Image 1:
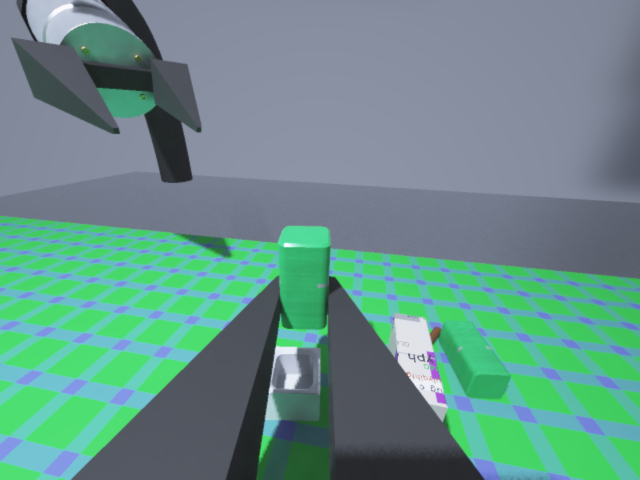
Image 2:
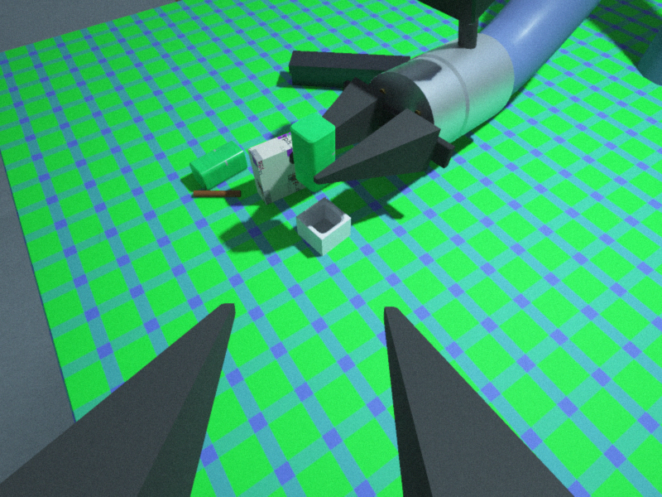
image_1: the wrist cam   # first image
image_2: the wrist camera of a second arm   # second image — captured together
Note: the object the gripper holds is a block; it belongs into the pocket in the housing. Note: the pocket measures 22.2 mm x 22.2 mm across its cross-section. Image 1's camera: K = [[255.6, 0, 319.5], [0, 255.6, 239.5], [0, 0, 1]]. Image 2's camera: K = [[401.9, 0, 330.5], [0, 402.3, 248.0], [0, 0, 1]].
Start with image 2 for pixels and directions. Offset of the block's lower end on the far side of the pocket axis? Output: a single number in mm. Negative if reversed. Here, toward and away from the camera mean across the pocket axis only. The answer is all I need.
4.7

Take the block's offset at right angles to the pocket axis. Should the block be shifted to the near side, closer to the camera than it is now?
Yes

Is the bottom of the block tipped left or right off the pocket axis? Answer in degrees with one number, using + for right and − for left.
0.0

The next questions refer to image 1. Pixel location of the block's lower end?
[304, 315]

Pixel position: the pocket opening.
[293, 367]

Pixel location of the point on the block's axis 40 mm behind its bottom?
[305, 242]

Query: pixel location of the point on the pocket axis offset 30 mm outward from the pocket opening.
[292, 325]

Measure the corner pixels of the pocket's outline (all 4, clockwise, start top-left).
[276, 351], [314, 352], [312, 386], [270, 385]

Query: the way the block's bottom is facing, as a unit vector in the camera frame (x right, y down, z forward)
[-0.03, 0.91, 0.40]

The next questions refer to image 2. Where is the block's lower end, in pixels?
[315, 178]

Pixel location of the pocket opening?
[323, 217]

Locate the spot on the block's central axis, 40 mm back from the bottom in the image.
[312, 131]

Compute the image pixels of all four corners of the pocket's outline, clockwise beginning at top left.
[302, 216], [324, 201], [343, 217], [322, 233]

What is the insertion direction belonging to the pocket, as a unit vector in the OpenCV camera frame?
[0.01, 0.57, 0.82]

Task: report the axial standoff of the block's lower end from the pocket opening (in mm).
36.9 mm

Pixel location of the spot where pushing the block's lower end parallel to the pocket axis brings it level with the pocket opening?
[317, 212]

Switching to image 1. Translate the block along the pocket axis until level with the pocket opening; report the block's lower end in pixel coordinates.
[304, 367]
